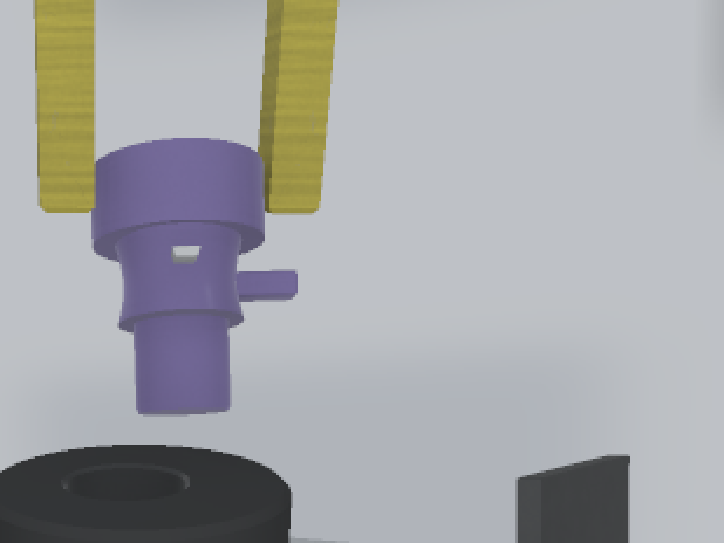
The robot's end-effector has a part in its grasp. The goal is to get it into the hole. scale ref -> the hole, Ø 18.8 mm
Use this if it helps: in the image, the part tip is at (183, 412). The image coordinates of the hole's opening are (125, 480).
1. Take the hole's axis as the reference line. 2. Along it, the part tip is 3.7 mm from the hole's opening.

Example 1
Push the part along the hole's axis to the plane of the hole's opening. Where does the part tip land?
(183, 431)
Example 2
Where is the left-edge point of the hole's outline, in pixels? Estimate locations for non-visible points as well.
(65, 480)
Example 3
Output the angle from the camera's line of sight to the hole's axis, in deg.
73°
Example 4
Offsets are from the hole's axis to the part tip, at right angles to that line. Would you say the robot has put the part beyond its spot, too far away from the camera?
Yes
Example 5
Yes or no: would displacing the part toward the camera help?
Yes
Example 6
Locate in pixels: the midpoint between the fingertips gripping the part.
(177, 212)
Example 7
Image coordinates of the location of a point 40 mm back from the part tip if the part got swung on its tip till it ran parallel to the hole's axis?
(186, 188)
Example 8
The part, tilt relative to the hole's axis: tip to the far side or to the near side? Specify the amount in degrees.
near side, 16°
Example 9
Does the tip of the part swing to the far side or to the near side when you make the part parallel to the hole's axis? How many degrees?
far side, 16°
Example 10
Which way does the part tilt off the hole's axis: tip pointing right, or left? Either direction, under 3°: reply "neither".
neither
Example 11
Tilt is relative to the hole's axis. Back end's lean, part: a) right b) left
b
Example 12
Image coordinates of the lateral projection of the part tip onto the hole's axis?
(125, 457)
